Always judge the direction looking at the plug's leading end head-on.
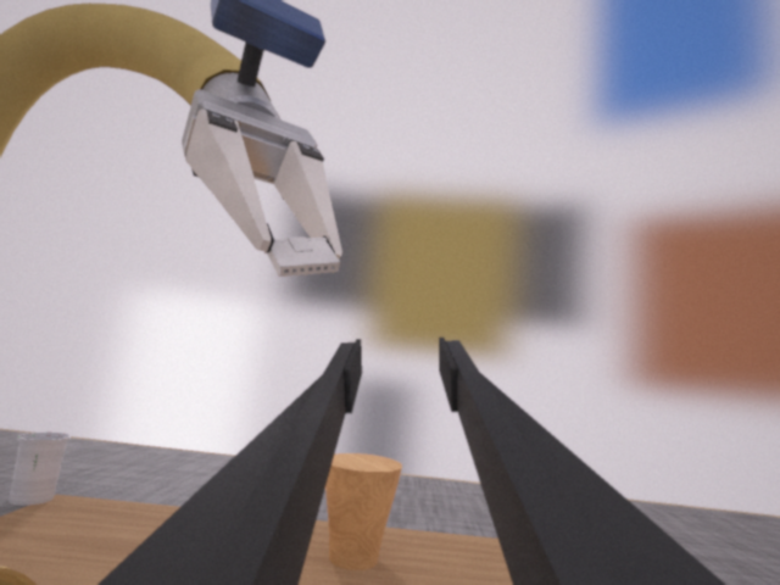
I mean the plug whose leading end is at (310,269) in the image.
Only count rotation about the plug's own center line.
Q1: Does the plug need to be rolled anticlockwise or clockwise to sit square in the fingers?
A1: Clockwise

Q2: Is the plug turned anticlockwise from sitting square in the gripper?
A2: Yes

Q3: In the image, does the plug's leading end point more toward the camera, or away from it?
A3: Toward
